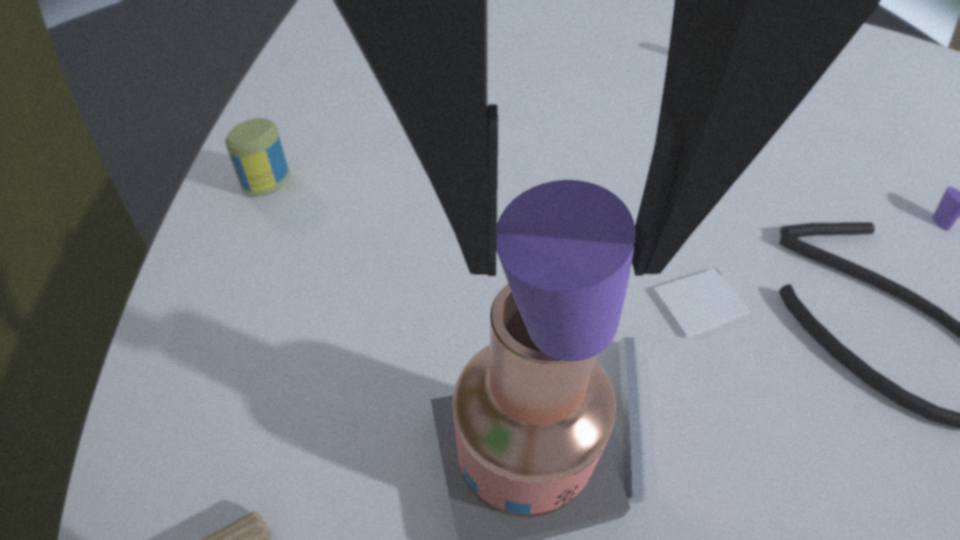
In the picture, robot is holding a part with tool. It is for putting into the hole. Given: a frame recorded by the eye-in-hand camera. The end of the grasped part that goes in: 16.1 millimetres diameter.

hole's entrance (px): (548, 314)
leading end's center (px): (572, 319)
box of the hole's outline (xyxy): [502, 279, 594, 352]
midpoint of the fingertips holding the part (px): (564, 263)
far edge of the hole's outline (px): (554, 280)
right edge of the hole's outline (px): (594, 322)
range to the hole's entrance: 9.0 cm
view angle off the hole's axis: 39 deg
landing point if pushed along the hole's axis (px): (566, 347)
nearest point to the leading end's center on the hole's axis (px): (552, 284)
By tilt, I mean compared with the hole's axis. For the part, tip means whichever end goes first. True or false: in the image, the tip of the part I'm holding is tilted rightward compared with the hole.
True
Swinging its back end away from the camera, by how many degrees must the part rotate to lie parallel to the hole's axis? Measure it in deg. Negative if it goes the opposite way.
11
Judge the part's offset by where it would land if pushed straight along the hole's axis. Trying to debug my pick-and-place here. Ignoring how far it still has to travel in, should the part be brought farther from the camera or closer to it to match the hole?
Farther
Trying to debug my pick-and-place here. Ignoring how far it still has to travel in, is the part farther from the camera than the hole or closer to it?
Closer
